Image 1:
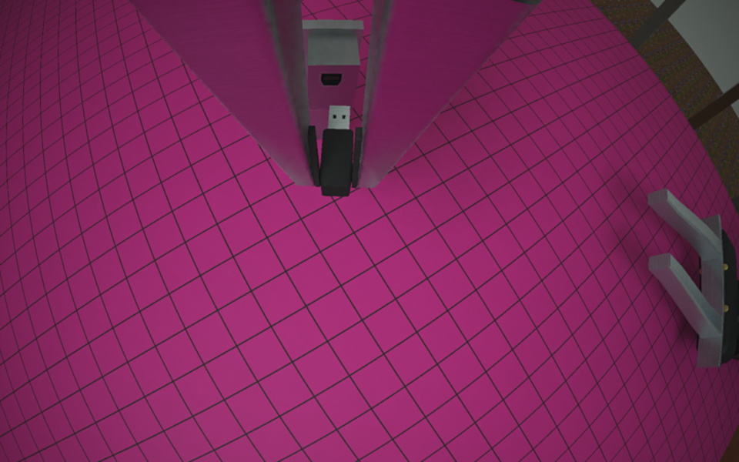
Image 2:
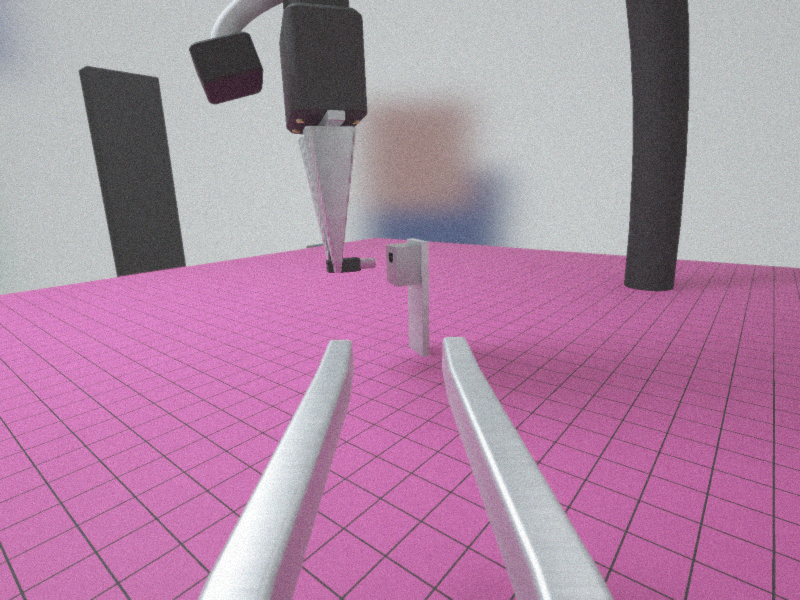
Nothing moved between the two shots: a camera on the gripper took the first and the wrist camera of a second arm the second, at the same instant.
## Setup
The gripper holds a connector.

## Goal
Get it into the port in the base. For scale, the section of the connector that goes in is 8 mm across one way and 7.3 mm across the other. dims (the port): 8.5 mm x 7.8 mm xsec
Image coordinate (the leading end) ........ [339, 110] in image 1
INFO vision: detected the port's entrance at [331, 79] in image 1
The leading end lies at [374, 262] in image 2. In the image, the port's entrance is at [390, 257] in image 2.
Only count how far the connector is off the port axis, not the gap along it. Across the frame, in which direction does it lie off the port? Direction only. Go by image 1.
right
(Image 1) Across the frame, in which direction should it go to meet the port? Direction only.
left
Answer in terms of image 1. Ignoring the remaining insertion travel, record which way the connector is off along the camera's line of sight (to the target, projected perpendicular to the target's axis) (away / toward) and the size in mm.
Away, 3 mm
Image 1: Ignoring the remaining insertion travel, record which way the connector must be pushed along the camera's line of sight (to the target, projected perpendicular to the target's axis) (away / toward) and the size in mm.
Toward, 3 mm
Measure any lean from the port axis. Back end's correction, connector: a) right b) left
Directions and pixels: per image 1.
a
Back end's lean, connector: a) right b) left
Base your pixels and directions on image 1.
b
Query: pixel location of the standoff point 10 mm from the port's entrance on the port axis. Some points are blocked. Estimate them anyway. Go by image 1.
[332, 97]
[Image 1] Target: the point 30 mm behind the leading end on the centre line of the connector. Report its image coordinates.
[336, 177]
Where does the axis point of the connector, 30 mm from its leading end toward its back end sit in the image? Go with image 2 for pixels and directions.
[335, 265]
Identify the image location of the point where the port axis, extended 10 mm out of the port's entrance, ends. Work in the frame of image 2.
[378, 258]
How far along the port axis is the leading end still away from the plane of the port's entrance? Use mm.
15 mm
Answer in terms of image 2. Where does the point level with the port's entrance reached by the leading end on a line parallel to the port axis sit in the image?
[392, 261]
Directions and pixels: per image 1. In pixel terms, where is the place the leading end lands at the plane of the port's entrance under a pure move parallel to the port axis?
[338, 83]
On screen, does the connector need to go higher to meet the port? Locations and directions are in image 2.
Yes
